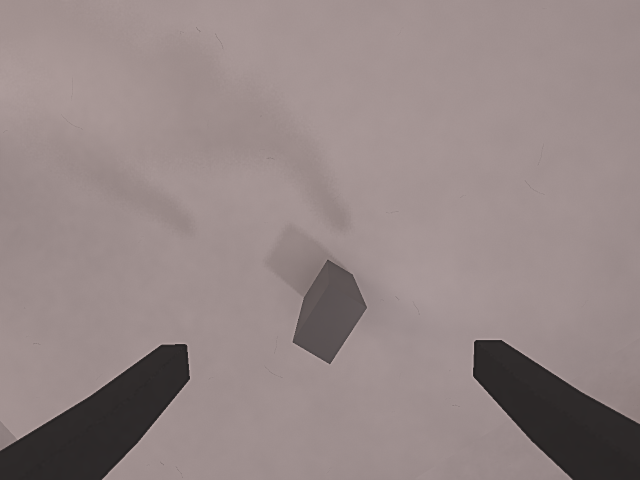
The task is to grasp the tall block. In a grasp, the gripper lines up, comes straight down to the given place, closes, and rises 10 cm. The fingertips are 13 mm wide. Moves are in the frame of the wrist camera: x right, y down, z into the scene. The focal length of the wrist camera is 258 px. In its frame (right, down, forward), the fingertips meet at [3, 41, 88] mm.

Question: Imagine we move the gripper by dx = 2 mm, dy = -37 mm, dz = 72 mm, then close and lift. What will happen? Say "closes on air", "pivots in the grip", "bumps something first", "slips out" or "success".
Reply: closes on air
